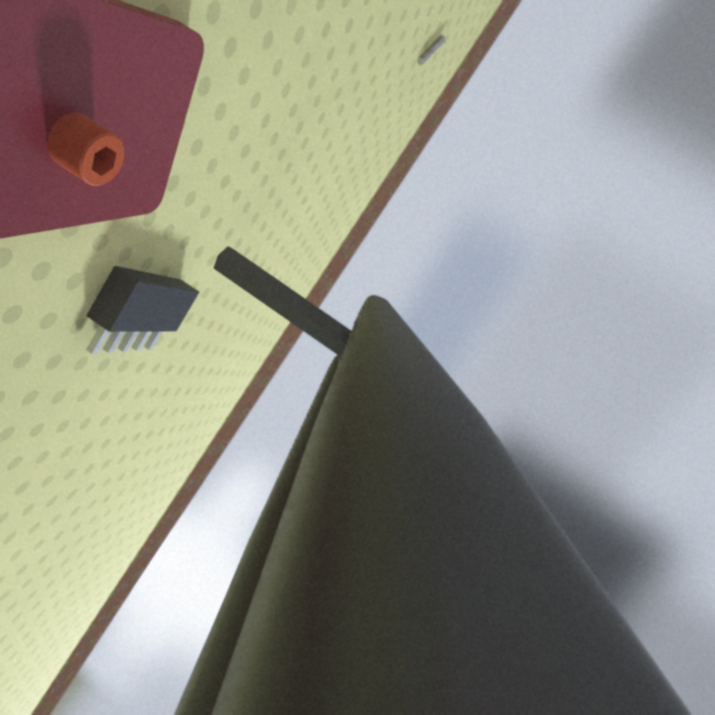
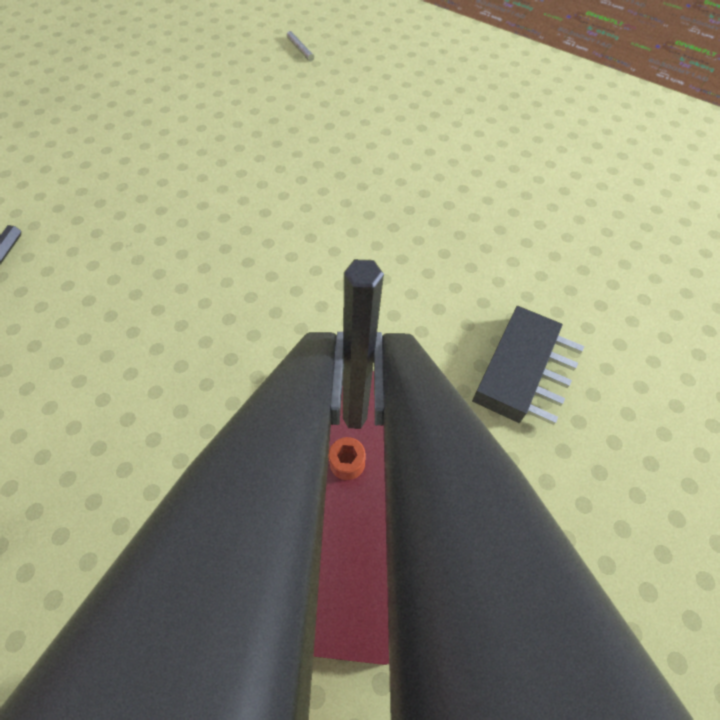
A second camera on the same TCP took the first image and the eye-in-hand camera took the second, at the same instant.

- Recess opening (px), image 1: (104, 161)
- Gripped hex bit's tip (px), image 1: (222, 257)
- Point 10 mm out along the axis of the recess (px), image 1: (142, 186)
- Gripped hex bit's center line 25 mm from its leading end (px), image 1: (323, 327)
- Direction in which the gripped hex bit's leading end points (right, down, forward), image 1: [-0.82, -0.57, 0.05]
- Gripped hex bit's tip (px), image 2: (354, 419)
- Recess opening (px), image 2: (346, 454)
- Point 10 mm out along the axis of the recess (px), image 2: (346, 443)
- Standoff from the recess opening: 3.2 cm
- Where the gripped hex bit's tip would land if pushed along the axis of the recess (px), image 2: (356, 459)
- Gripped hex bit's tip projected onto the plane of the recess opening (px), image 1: (96, 174)

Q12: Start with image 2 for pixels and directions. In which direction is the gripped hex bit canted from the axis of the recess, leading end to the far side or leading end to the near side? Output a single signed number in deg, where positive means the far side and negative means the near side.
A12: 0

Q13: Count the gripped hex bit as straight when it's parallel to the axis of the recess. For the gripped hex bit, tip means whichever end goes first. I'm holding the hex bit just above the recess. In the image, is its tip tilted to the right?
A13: No

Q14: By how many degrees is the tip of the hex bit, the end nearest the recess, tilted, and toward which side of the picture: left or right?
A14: 2° to the left

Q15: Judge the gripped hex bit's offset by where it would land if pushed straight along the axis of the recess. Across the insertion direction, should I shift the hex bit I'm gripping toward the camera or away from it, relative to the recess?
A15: I should shift it away from the camera.

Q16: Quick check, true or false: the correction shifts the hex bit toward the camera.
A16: False

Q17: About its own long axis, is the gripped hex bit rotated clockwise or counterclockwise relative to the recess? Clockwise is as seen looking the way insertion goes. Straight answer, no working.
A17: Counterclockwise

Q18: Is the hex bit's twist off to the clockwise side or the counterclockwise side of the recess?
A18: counterclockwise

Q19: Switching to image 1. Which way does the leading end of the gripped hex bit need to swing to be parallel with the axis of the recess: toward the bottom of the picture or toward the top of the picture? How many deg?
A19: Down, 1°
